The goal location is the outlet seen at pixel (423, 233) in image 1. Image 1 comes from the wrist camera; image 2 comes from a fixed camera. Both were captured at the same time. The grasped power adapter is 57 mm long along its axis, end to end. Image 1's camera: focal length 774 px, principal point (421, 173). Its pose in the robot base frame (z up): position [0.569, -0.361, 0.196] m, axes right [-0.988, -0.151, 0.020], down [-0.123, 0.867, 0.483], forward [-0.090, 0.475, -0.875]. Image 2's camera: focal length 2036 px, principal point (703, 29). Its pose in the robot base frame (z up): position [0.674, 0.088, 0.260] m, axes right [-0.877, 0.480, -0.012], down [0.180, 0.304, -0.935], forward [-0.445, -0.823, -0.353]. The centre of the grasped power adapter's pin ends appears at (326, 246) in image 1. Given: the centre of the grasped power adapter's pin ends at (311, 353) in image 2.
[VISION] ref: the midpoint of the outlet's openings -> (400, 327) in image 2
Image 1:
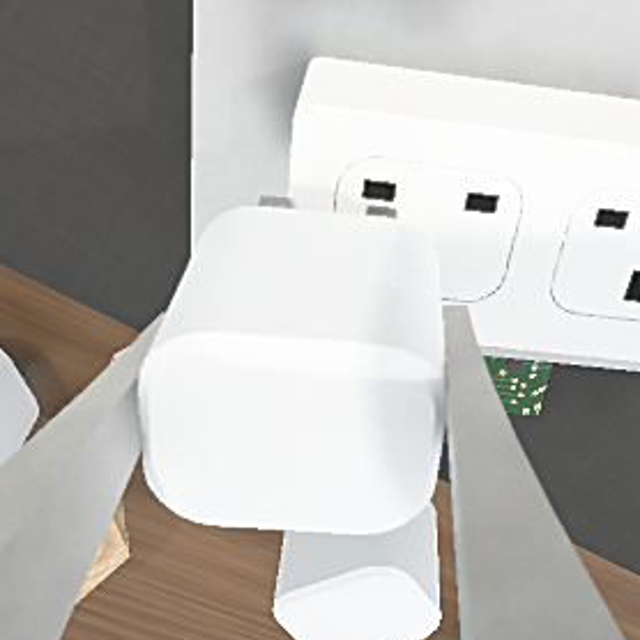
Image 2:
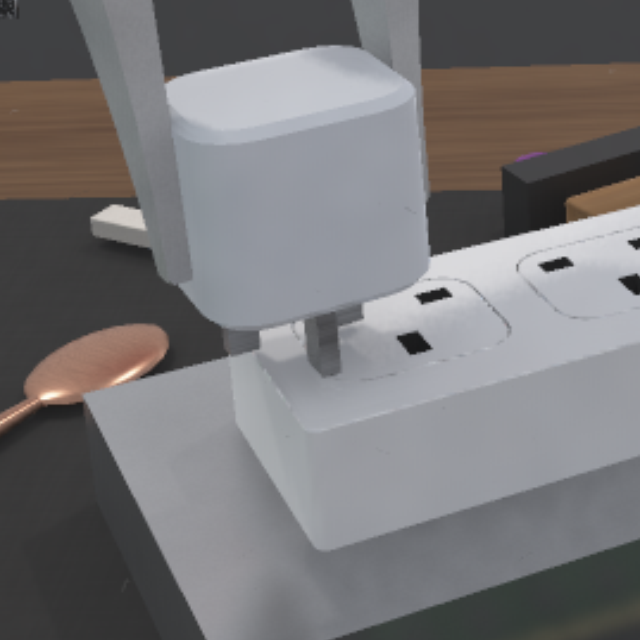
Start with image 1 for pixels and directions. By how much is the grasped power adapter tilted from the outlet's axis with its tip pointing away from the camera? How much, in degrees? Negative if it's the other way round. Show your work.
If it were straight, the grasped power adapter would be seen about 35° from end-on
It's seen about 33° from end-on
Its back end leans 35 - 33 = 2° toward the camera, so its tip points away from the camera
So: 2
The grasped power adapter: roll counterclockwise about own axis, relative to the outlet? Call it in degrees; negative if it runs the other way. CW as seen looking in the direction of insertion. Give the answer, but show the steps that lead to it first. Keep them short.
Across its tip, its midline runs from (260, 241) to (391, 252)
Matched to the outlet, that would run from (260, 238) to (391, 254)
So it's rolled about 2° counterclockwise
So: 2
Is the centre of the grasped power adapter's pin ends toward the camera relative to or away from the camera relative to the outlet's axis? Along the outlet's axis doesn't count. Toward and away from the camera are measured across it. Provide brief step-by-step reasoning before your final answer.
Image 1: tip at (326, 246), outlet at (423, 233)
Image 2: tip at (311, 353), outlet at (400, 327)
Let g be the gap along the axis, d the offset away from image 1's camera, and s the offset to the right in image 1
s ≈ -20.9 mm
In image 1 it looks 1.9 mm out along the axis: 0.55 g + 0.83 d + 0.09 s = 1.9
In image 2 it looks -3.6 mm out along the axis: 0.88 g - 0.44 d + 0.19 s = -3.6
Solving: g = 2.0 mm, d = 3.2 mm
So: Away
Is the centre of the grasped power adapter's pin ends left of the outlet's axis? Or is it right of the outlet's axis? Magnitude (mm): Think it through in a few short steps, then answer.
Tip at (326, 246), outlet at (423, 233)
Gap along the axis ≈ 2.0 mm
Pushed straight in, it lands at (327, 241)
Its miss has a component of 95.9 px left
Scale that way ≈ 4.59 px/mm
Offset = 95.9 / 4.59 = 20.9 mm
So: Left, 20.9 mm
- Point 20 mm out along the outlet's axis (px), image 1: (426, 290)
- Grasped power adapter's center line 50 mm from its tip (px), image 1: (297, 414)
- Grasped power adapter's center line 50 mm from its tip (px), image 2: (285, 121)
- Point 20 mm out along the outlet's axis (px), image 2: (394, 240)
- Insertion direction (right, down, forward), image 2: [0.01, 0.94, 0.35]
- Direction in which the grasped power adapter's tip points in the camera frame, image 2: [0.04, 0.94, 0.33]
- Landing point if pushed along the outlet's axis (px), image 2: (312, 362)
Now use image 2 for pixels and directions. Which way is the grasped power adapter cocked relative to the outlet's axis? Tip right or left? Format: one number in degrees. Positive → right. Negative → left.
1
